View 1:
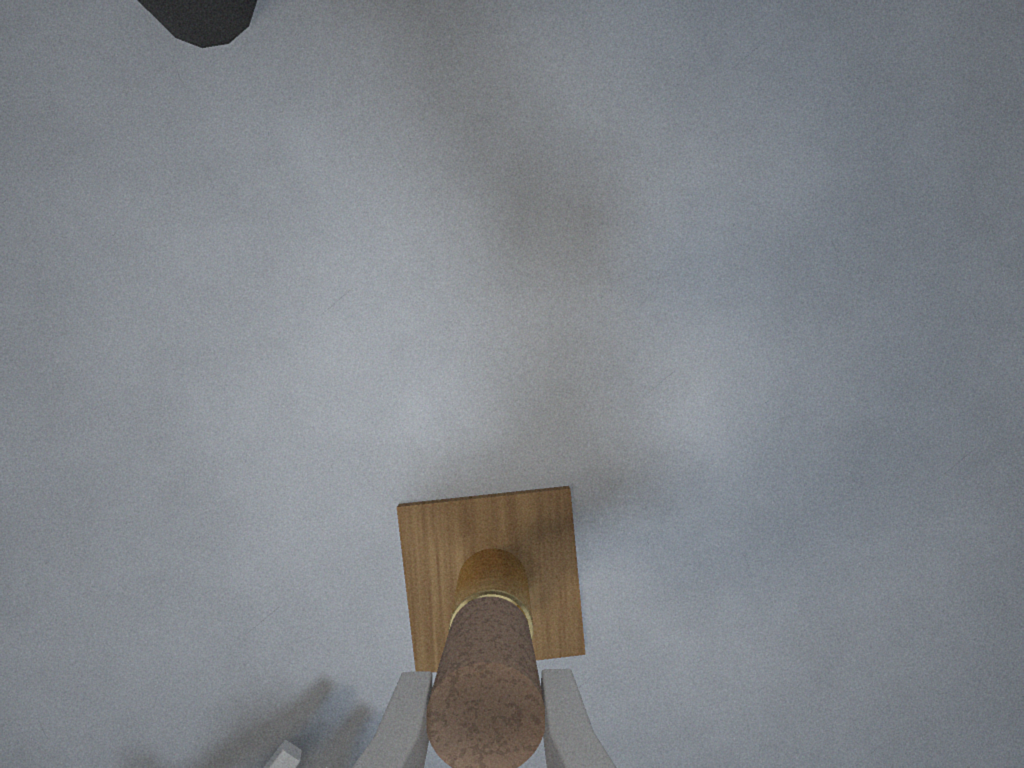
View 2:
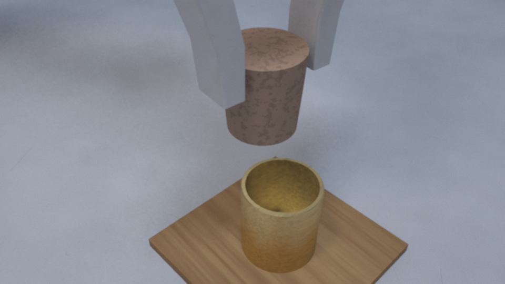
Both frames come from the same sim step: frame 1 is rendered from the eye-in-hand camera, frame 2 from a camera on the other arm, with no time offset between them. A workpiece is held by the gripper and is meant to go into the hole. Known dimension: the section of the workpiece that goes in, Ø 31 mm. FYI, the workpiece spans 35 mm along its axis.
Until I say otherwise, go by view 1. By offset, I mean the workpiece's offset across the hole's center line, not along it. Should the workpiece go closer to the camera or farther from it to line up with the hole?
Farther
